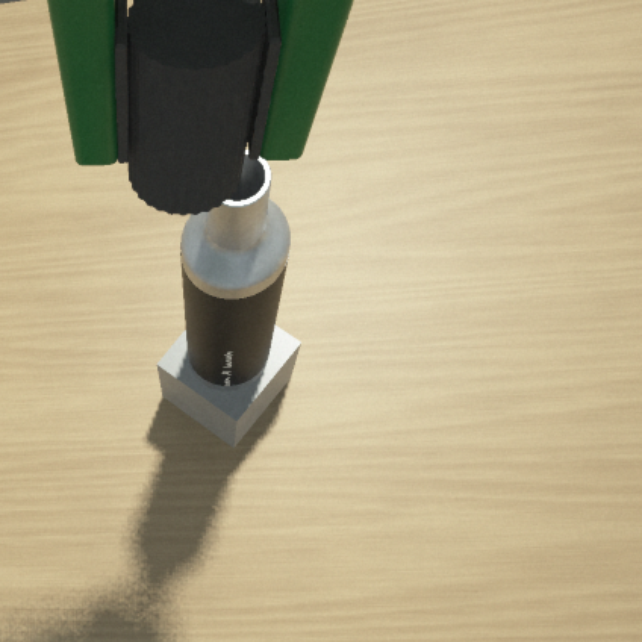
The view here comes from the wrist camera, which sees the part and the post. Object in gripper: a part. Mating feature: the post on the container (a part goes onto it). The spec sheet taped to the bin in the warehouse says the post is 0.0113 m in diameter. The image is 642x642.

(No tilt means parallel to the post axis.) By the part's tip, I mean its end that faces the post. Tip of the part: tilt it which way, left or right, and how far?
5° to the right
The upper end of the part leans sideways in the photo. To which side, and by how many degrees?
Right, 5°
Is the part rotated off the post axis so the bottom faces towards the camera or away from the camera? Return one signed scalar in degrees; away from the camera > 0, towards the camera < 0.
-10
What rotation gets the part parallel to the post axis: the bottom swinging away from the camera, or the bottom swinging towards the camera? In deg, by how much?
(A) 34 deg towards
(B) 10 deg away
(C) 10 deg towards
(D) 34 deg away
B
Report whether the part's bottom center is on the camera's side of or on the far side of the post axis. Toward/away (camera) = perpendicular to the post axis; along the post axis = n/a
Camera's side
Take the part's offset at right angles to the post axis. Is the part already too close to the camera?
Yes
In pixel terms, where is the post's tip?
[238, 177]
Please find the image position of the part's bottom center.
[184, 171]
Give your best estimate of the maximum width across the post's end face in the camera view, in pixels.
66 px
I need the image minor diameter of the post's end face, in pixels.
57 px
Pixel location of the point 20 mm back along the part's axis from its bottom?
[194, 46]
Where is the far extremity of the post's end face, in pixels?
[239, 148]
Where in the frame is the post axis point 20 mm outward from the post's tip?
[244, 84]
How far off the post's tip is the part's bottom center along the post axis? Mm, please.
10.0 mm
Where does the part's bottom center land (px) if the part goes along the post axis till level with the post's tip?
[186, 210]
